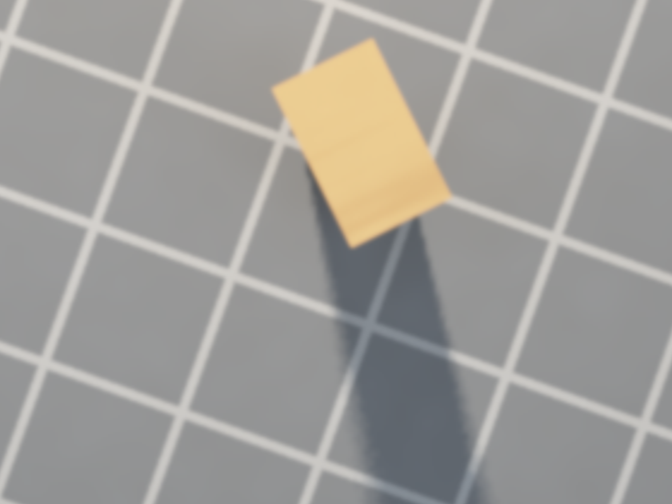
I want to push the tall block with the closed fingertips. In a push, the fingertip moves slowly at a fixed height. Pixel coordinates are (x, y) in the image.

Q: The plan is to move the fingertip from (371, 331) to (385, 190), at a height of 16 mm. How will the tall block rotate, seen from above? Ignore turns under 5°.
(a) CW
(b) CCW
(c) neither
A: b
